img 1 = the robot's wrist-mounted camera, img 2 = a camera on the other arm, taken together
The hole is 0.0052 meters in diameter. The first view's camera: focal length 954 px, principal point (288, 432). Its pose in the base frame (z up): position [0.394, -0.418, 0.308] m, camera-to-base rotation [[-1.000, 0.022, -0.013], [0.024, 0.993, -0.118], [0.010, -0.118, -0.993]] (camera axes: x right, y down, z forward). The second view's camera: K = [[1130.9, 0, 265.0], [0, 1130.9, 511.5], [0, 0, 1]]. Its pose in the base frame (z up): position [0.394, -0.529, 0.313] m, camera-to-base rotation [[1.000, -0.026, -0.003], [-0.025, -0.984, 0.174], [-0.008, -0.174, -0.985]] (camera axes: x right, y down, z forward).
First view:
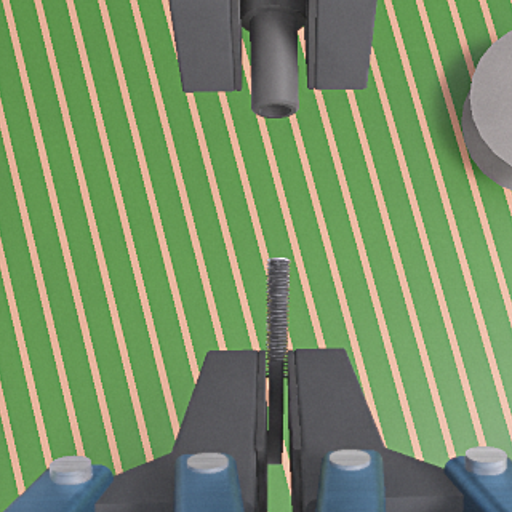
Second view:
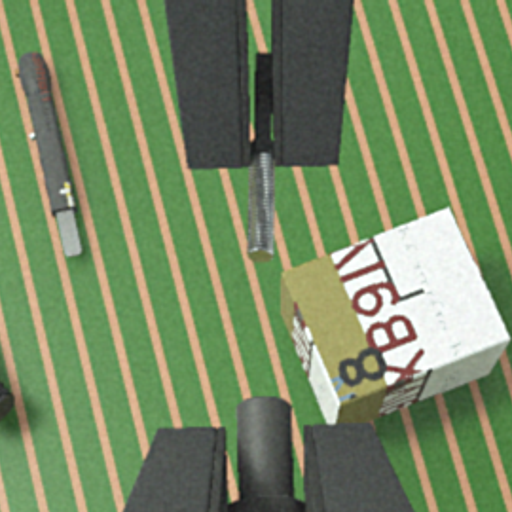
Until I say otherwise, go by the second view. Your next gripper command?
Tilt the gripped bolt's rear end 2° left and 3° toward the camera, pivoting on its tip. Move the gripped bolt 2.0 mm toward the camera. Then slide it straight in.
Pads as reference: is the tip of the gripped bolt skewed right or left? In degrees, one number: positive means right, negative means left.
-2
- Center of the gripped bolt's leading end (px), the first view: (278, 259)
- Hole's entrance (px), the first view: (275, 111)
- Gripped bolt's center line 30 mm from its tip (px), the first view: (275, 445)
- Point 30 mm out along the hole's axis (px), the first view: (279, 298)
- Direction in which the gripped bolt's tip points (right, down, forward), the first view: [0.02, -1.00, -0.02]
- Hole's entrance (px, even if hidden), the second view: (264, 404)
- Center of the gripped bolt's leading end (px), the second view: (260, 256)
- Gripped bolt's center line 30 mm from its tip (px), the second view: (263, 82)
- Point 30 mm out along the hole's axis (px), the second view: (259, 208)
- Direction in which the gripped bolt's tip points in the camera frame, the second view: [-0.02, 0.95, -0.31]
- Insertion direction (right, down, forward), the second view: [0.02, 0.96, -0.26]
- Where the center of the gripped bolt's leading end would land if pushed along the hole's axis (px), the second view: (264, 409)
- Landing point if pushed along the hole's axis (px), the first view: (275, 115)
